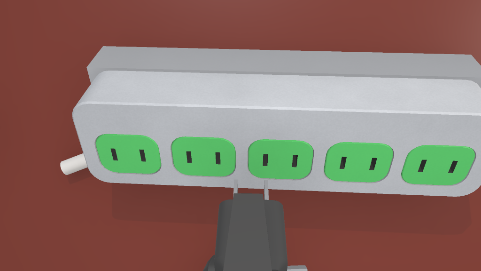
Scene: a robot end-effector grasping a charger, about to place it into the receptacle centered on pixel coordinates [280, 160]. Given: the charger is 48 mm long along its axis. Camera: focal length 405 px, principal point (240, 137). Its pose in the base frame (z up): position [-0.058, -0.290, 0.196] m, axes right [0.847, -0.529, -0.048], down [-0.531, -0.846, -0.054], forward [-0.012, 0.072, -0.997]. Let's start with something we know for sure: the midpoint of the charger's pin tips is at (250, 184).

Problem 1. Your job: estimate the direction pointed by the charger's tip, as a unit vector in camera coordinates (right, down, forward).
[0.02, -0.62, 0.79]
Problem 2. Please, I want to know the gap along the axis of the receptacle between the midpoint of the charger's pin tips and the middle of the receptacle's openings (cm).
0.87
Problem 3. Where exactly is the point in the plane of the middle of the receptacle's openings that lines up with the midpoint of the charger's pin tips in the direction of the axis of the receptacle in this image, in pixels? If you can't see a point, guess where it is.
(251, 170)
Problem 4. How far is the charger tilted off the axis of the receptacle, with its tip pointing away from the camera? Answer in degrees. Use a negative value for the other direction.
-1
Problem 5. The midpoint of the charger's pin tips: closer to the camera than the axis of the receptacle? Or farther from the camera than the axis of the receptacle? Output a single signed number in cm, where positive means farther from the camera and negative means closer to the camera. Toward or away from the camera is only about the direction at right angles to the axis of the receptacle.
+0.63
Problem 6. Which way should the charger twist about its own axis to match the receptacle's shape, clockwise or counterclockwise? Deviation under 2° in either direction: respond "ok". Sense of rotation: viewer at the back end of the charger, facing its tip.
ok
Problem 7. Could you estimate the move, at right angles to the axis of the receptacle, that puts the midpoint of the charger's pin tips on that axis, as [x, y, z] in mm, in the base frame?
[12.9, -2.7, 4.2]
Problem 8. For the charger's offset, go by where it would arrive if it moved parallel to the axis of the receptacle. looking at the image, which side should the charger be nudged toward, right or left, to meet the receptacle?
right
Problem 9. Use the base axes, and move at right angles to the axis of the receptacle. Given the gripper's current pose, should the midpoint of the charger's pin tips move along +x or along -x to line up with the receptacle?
+x
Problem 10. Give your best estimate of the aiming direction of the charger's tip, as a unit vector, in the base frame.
[0.34, 0.57, -0.75]
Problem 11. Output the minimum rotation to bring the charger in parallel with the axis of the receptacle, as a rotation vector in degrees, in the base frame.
[-1, -1, -1]
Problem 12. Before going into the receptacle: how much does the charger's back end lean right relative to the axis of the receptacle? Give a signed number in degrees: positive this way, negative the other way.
+2
